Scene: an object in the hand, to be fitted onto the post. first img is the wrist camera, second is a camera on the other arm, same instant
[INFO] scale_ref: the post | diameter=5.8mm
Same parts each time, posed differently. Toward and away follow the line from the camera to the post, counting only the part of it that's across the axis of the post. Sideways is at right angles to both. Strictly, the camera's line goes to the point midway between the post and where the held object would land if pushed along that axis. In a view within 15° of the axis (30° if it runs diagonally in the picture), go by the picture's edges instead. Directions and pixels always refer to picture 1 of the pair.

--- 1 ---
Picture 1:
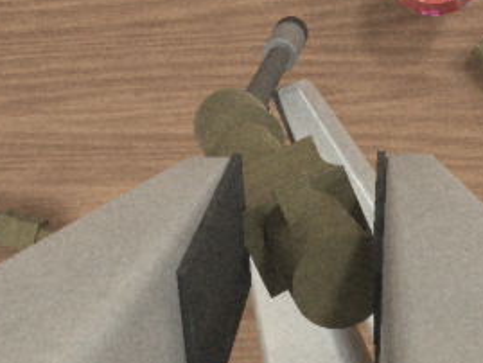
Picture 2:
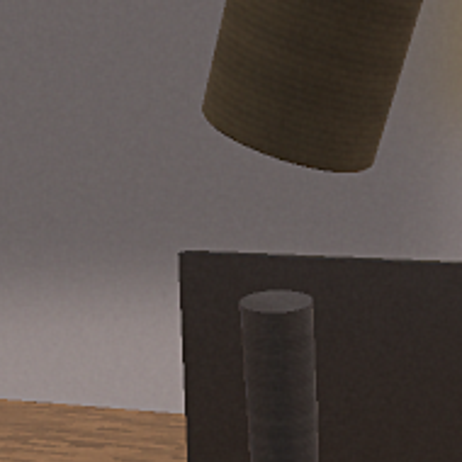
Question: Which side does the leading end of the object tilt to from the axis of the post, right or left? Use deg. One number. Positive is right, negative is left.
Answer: -13

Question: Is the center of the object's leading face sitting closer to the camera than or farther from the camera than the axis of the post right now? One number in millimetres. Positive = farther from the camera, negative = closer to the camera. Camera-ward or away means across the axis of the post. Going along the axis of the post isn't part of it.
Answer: -3
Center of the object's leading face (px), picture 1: (231, 124)
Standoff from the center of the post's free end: 12 mm

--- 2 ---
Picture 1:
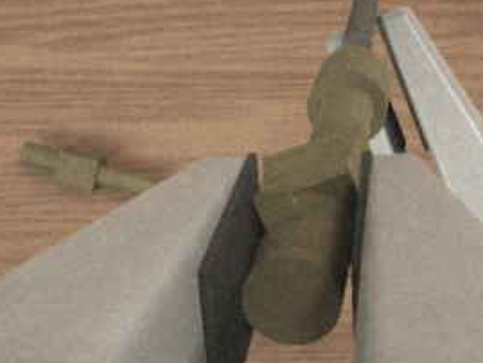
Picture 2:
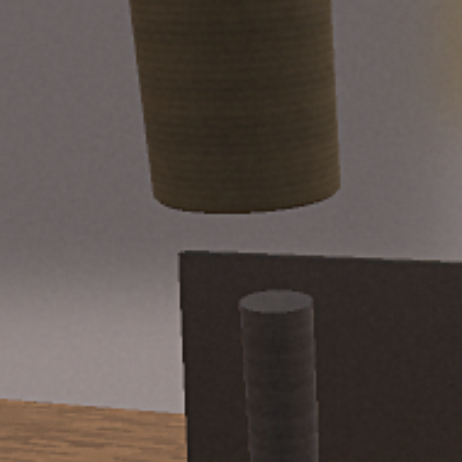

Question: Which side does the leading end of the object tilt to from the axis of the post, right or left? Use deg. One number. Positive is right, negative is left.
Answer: 2

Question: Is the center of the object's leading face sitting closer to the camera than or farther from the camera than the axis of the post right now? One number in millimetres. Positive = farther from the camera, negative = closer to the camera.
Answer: 4
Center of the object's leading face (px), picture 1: (354, 81)
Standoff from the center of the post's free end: 9 mm
